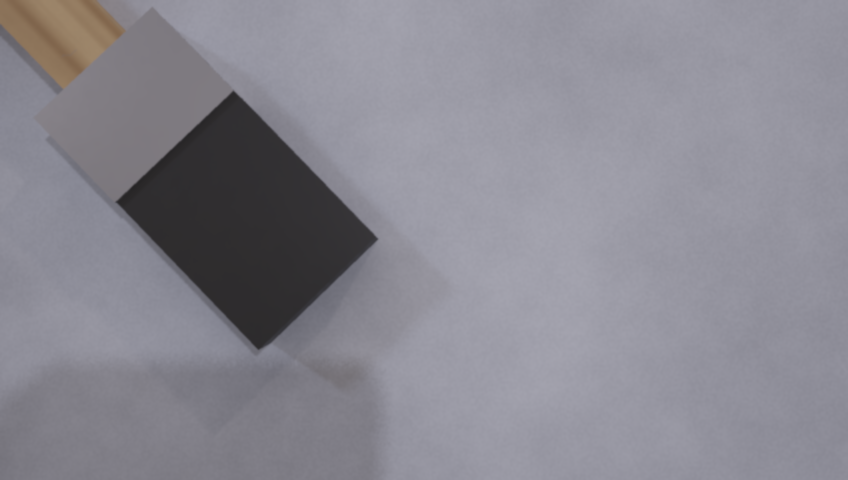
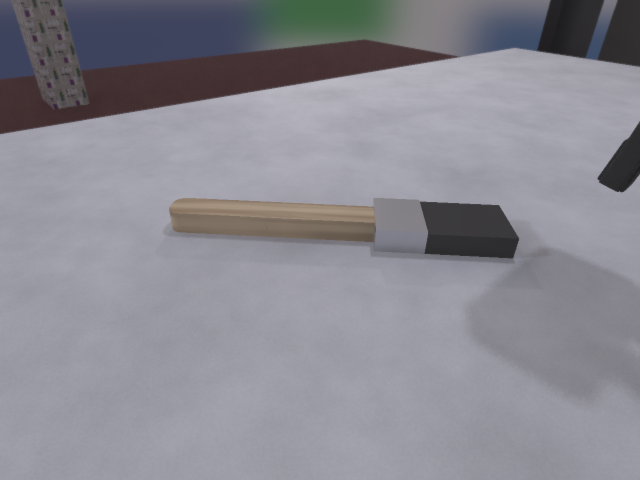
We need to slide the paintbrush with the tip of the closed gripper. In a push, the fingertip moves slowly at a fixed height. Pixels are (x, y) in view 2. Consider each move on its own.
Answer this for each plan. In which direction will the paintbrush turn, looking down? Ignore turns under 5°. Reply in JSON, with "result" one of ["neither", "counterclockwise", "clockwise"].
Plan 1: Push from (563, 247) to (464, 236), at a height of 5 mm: {"result": "neither"}
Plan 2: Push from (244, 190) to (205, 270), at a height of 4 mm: {"result": "counterclockwise"}
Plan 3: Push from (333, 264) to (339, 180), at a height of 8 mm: {"result": "clockwise"}
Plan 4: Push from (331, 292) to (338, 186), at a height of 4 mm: {"result": "clockwise"}
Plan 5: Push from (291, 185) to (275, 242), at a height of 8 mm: {"result": "counterclockwise"}
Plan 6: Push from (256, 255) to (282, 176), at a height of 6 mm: {"result": "clockwise"}
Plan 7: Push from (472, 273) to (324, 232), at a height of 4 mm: {"result": "neither"}
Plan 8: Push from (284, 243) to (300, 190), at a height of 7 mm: {"result": "clockwise"}
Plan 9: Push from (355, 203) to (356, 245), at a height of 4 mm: {"result": "counterclockwise"}
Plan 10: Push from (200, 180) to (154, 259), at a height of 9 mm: {"result": "counterclockwise"}
